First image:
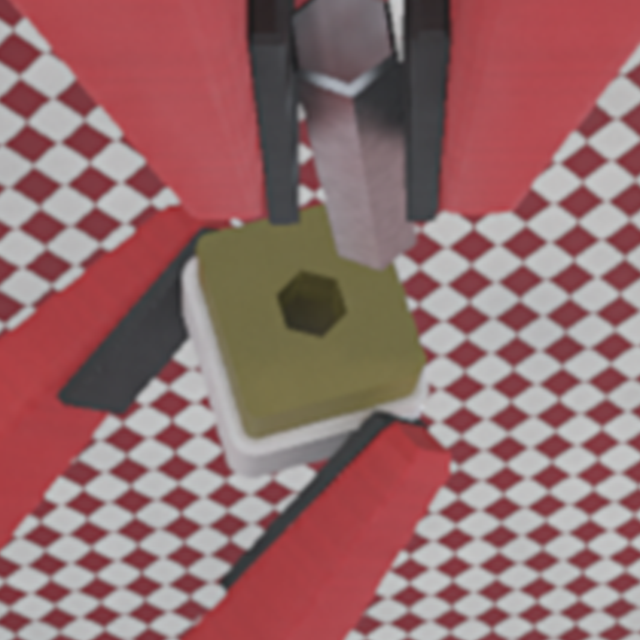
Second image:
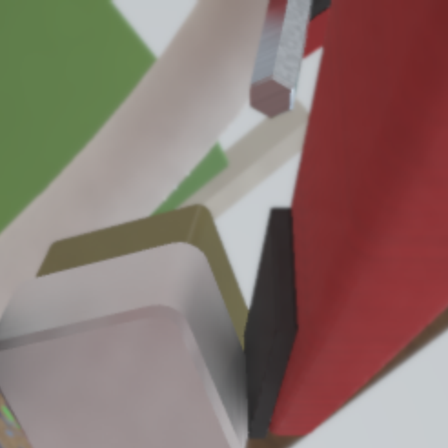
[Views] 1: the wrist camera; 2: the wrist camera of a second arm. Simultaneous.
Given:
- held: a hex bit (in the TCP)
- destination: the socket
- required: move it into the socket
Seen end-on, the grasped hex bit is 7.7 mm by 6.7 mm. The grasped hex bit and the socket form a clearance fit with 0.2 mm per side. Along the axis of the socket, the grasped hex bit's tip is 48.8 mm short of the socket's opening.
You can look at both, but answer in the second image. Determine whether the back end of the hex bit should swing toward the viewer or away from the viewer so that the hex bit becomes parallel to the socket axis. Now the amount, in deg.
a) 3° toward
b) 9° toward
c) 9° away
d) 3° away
c
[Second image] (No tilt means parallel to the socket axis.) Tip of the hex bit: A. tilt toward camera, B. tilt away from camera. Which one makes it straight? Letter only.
A
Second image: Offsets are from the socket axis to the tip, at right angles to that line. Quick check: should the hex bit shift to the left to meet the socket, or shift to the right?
It should shift to the left.
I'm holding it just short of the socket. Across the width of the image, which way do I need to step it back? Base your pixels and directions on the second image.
To the left.
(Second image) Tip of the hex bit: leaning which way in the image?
Right
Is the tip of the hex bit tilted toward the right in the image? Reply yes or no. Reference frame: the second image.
yes
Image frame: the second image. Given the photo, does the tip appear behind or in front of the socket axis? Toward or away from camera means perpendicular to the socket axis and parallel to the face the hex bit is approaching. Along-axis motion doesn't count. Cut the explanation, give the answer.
in front
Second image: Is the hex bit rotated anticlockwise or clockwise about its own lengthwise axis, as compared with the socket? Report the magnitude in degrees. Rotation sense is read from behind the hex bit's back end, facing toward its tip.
clockwise, 9°
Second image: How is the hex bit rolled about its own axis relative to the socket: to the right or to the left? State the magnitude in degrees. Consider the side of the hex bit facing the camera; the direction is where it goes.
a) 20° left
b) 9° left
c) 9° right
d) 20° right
b
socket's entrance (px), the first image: [311, 303]
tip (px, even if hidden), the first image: [374, 228]
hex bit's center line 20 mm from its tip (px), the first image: [363, 160]
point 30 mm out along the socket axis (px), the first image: [330, 208]
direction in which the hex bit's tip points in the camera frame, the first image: [0.01, 0.19, 0.98]
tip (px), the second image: [271, 98]
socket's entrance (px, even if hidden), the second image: [154, 293]
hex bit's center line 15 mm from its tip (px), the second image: [282, 42]
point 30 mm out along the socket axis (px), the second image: [195, 175]
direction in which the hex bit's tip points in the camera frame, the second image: [-0.19, 0.79, -0.58]
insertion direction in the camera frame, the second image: [-0.21, 0.69, -0.69]
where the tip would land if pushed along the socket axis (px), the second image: [220, 276]
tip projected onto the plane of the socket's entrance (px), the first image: [334, 380]
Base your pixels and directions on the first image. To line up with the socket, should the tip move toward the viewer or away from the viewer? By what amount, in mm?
away, 7.9 mm
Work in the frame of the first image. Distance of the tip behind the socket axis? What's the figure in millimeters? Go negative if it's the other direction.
-7.9
